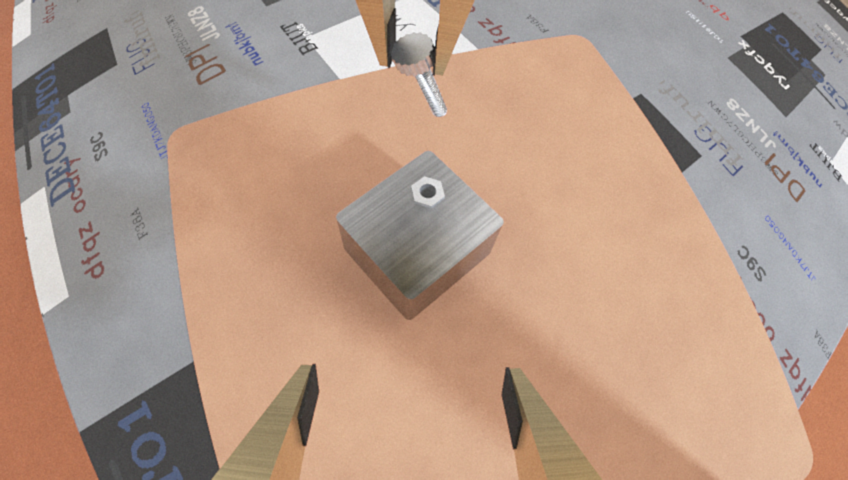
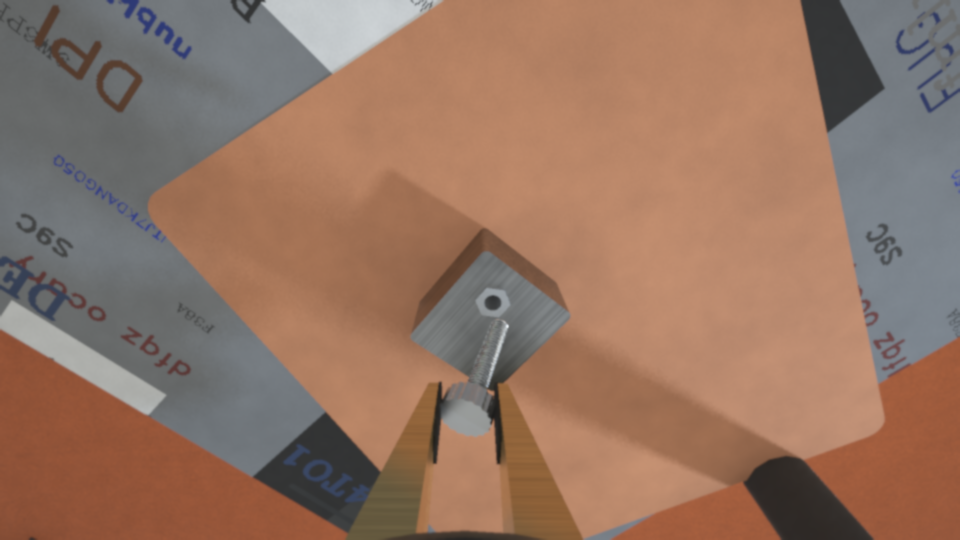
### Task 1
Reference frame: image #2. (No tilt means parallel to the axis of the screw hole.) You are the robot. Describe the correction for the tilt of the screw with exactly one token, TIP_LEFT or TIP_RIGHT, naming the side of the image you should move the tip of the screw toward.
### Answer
TIP_LEFT

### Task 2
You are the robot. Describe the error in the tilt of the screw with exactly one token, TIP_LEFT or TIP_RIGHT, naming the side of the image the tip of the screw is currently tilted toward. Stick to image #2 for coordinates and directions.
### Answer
TIP_RIGHT

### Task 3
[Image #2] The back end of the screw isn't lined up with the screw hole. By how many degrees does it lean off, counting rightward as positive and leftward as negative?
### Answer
-18°

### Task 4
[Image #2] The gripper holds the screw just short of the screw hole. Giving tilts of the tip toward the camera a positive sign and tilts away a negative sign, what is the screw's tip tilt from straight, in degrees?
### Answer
+7°

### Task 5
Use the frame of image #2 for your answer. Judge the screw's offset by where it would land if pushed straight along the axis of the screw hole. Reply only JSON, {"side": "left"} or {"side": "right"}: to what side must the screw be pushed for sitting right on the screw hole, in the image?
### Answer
{"side": "left"}

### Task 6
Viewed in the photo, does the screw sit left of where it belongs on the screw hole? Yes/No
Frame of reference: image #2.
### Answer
No

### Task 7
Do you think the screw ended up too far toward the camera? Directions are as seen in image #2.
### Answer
Yes
